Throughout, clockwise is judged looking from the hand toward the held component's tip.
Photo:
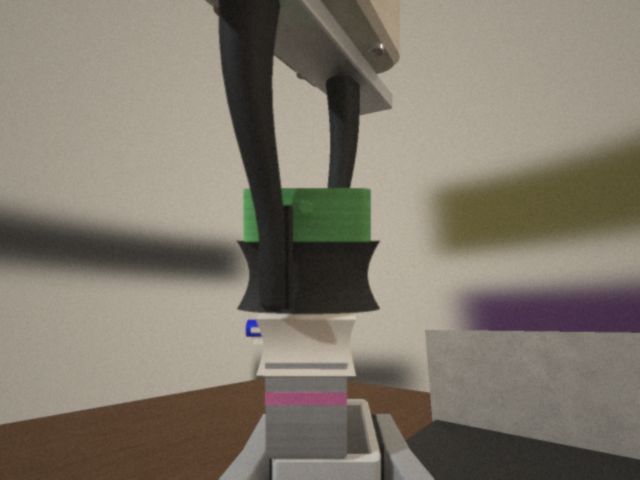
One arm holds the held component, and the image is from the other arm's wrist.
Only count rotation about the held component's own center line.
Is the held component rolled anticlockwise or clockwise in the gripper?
Anticlockwise

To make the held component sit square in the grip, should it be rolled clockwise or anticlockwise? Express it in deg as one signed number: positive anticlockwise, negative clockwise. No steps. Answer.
-30
